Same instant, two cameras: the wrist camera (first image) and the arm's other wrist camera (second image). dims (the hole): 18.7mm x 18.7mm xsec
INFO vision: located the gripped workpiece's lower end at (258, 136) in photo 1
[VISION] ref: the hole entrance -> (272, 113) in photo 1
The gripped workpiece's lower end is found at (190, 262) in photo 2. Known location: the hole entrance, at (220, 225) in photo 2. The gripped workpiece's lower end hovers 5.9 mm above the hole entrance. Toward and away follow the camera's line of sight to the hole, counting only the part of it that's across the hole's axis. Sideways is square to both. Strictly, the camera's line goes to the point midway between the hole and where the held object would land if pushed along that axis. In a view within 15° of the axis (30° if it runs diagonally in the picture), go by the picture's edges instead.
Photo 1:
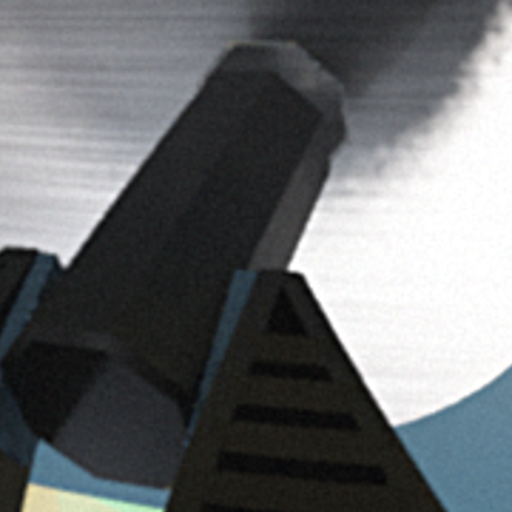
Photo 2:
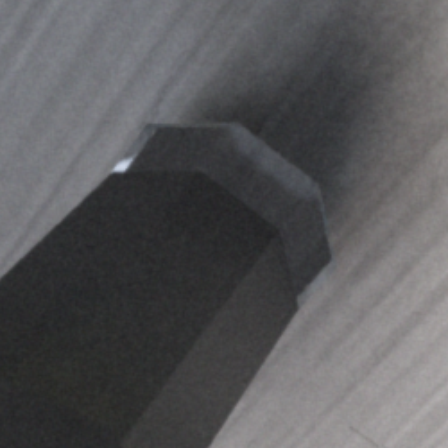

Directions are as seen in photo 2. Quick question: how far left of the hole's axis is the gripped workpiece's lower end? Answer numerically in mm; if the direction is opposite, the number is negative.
0.0
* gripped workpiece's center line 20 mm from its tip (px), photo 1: (202, 230)
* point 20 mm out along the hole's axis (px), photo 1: (220, 199)
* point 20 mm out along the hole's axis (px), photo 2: (103, 367)
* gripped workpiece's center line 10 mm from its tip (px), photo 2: (130, 334)
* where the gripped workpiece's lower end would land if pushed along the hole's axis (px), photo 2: (220, 226)
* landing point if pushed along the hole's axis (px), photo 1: (272, 113)
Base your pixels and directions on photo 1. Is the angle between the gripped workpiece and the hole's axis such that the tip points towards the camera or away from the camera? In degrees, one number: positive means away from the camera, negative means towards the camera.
0
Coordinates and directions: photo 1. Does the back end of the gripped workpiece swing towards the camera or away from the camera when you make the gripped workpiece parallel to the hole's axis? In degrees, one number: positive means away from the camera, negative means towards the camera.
0
